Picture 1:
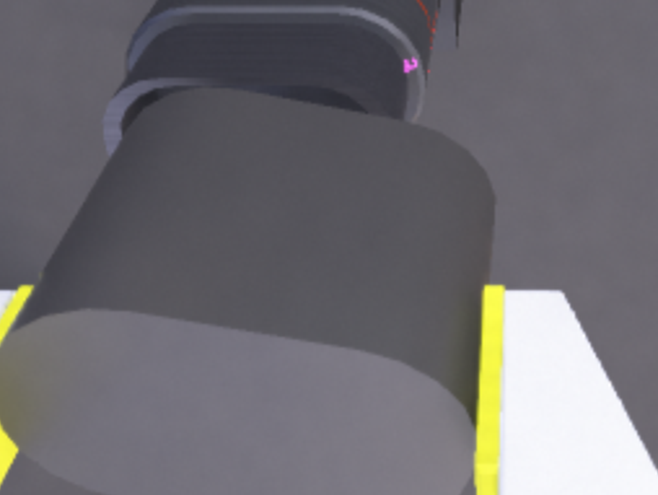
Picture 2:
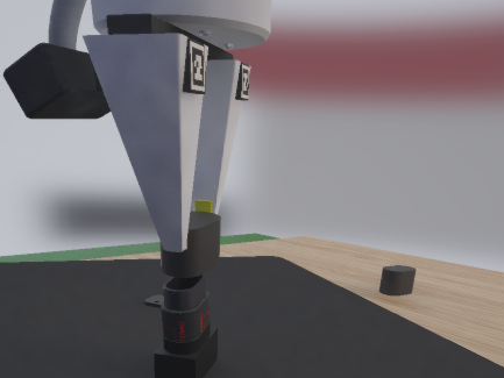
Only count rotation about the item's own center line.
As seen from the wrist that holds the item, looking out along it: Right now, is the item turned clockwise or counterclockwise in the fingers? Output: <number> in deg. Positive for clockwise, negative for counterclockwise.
12
